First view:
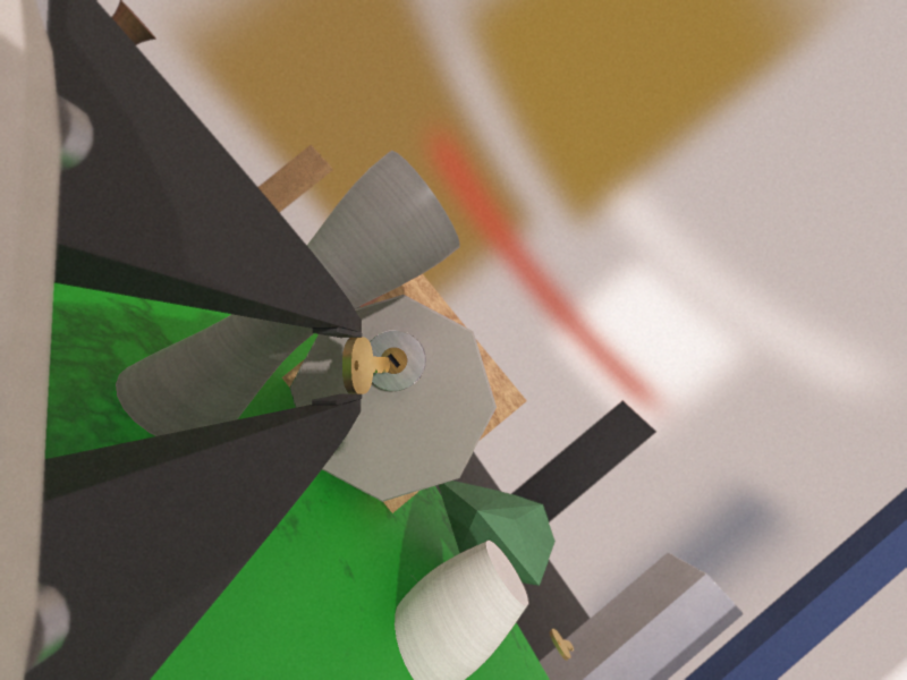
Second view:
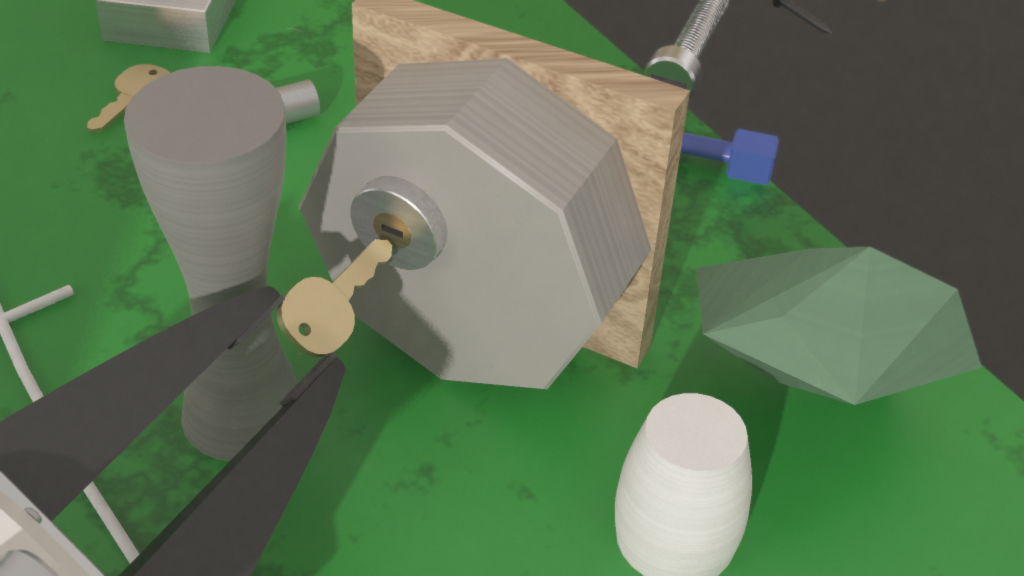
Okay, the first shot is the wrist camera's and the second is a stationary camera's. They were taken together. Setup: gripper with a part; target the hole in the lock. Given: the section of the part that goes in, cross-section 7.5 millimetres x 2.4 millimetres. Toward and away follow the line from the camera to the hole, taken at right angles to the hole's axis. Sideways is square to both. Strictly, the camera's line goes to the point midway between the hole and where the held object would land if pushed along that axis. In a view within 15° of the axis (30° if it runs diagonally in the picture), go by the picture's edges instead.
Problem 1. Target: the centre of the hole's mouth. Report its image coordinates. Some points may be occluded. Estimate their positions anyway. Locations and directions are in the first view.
[393, 360]

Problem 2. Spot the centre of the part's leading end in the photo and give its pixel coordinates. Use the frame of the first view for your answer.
[387, 365]

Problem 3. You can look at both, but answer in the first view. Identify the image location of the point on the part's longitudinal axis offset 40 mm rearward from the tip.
[354, 365]

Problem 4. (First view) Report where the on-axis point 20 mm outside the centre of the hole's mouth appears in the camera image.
[385, 361]

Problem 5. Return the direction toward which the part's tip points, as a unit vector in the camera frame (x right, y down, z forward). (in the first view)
[0.09, 0.05, 0.99]

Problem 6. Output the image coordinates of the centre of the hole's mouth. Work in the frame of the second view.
[392, 230]

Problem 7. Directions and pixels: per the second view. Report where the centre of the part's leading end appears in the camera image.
[388, 244]

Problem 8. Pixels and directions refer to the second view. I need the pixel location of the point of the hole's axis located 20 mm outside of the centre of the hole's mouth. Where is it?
[358, 269]

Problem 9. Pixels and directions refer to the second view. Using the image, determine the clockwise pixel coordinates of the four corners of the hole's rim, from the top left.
[381, 223], [403, 231], [403, 238], [381, 229]

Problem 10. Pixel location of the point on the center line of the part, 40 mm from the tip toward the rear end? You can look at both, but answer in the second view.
[308, 325]

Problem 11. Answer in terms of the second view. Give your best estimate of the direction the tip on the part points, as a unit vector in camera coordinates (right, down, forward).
[0.53, -0.61, 0.59]

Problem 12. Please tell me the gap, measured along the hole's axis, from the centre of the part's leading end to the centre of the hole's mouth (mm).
3 mm

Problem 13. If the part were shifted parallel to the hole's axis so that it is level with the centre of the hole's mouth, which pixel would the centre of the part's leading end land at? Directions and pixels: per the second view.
[392, 239]

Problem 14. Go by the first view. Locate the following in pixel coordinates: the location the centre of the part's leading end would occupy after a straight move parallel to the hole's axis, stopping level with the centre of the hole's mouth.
[388, 364]

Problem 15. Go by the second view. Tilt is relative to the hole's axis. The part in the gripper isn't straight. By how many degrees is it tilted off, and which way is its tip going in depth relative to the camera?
5°, tip toward the camera

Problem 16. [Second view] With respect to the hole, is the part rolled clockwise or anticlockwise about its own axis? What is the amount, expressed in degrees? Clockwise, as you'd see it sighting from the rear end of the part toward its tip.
clockwise, 39°

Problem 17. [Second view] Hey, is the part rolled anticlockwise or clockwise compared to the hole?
clockwise

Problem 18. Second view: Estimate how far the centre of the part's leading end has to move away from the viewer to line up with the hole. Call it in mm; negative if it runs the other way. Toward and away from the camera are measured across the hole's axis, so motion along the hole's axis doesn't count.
-3

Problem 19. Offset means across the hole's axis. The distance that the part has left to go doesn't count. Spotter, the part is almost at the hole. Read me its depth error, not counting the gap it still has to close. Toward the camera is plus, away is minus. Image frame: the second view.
-3 mm

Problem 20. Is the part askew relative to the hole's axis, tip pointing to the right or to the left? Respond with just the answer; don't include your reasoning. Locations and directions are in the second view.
right

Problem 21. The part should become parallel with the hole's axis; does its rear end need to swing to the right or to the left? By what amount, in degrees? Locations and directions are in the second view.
right, 3°

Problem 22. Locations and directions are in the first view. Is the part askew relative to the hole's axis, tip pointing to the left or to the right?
right

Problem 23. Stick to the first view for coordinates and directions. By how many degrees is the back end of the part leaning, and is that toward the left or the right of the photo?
5°, toward the left.

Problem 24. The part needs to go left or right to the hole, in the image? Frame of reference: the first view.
Right

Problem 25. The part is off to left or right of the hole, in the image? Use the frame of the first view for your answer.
Left

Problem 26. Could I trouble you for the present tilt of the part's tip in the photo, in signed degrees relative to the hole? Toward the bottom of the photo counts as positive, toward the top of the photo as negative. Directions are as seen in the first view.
+2°

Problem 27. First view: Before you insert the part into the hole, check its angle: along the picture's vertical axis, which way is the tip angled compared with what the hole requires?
Down
